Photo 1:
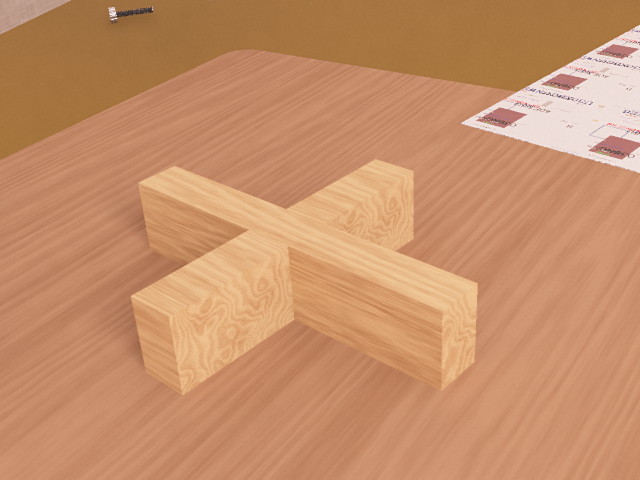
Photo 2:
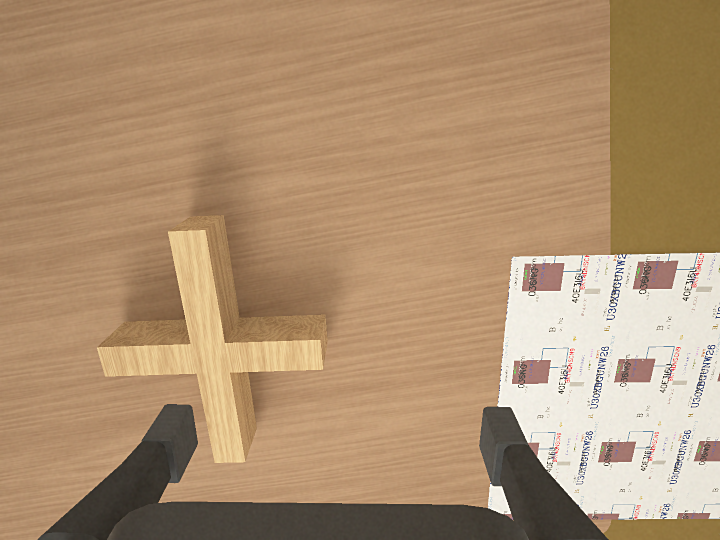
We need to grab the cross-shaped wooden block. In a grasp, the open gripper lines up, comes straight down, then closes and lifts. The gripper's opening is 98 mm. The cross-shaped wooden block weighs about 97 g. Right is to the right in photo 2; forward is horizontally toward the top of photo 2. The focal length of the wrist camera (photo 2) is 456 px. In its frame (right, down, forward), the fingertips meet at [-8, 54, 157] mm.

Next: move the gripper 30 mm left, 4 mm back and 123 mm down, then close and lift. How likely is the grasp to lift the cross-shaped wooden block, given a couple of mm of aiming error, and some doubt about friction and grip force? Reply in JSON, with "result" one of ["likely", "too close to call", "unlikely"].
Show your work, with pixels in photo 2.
Open fingertips: [219, 293] and [382, 293]
Their height above the table: 6 mm
Way in: a finger hits the cross-shaped wooden block at [200, 297].
Answer: {"result": "unlikely"}
